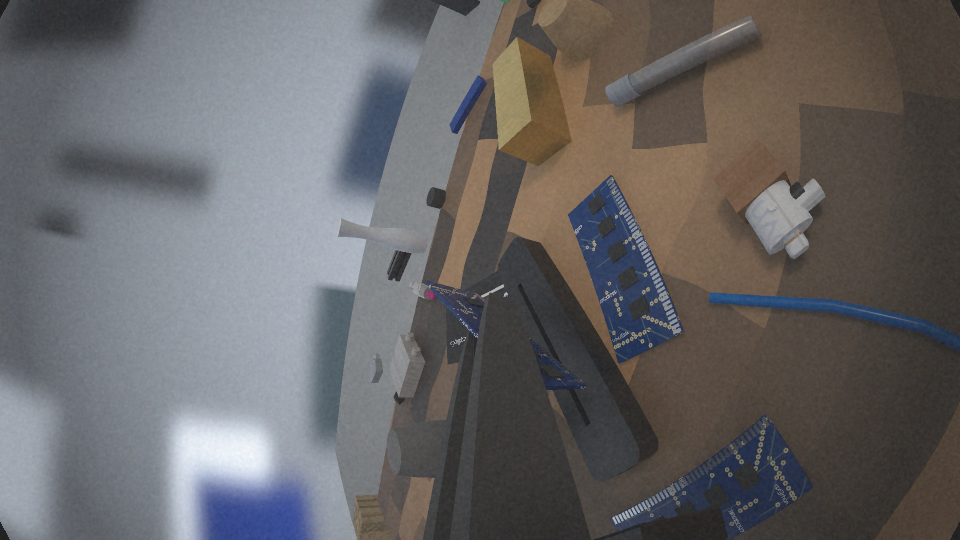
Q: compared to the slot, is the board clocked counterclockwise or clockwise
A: counterclockwise
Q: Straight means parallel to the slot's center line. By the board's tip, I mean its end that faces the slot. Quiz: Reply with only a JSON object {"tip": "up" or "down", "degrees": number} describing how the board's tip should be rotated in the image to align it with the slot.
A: {"tip": "up", "degrees": 4.1}
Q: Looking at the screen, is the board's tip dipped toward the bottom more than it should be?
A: Yes
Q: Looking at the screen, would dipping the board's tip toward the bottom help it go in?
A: No
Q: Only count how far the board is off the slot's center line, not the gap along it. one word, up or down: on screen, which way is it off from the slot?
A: up
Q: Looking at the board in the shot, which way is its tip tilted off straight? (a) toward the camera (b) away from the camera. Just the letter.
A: b
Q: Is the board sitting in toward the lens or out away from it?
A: out
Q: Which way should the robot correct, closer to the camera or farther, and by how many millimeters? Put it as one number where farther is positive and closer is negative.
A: -3.0 mm
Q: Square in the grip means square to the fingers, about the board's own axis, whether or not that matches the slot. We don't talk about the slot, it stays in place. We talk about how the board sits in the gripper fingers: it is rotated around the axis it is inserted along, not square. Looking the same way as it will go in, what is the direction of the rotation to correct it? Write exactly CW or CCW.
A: CW
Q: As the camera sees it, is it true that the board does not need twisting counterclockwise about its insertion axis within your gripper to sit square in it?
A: Yes
